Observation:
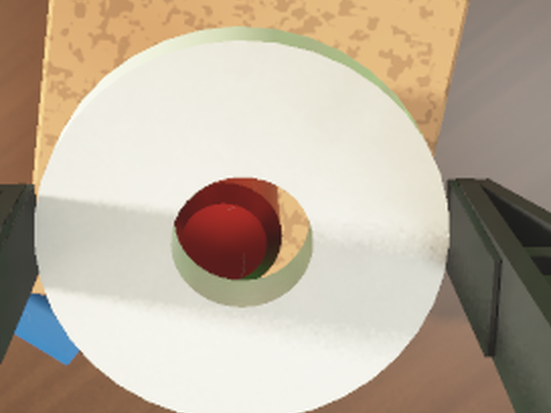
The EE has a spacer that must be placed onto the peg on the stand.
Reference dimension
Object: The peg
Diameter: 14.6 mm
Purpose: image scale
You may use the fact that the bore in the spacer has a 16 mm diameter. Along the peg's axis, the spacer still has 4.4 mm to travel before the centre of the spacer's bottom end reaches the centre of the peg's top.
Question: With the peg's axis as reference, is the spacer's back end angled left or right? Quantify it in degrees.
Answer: 0.0 deg

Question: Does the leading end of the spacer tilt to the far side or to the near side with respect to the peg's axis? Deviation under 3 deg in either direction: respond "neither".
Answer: neither

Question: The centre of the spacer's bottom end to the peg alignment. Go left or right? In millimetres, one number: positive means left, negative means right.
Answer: 2

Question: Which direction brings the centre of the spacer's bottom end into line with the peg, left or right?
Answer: left

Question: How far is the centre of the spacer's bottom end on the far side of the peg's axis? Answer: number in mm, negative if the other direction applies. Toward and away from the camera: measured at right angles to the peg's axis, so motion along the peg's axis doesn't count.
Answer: -5

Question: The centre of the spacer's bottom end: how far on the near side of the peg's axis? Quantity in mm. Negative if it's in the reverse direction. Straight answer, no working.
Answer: 5

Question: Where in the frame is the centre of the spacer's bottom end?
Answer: [241, 219]

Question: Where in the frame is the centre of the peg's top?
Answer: [223, 243]

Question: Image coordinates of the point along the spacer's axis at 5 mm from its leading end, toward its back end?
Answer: [241, 236]

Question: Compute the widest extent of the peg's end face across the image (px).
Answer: 86

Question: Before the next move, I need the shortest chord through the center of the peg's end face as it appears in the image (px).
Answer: 78

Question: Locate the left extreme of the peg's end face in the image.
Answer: [180, 243]

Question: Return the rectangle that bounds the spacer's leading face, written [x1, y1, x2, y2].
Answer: [44, 26, 437, 389]

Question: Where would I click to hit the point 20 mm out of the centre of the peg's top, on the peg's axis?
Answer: [221, 320]

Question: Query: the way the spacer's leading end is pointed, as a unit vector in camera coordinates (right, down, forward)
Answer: [-0.01, -0.36, 0.93]

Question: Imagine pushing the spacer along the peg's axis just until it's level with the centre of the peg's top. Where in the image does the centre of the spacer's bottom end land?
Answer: [241, 205]
